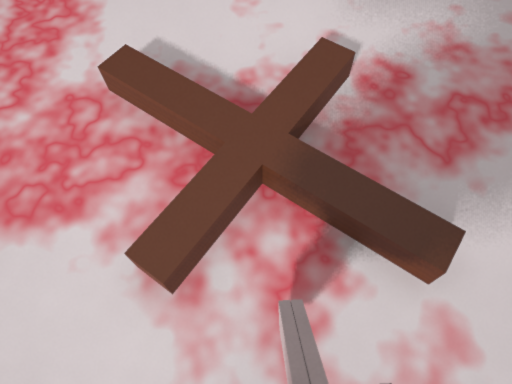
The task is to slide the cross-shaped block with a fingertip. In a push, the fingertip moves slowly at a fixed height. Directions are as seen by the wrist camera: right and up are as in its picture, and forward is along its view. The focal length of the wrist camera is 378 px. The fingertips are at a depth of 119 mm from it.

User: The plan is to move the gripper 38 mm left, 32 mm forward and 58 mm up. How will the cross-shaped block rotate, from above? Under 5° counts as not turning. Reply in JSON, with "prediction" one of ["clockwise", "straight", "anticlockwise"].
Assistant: {"prediction": "clockwise"}

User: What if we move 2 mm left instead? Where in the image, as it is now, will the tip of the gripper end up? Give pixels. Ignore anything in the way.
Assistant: (284, 311)

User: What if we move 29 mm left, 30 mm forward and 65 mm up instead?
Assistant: (210, 125)
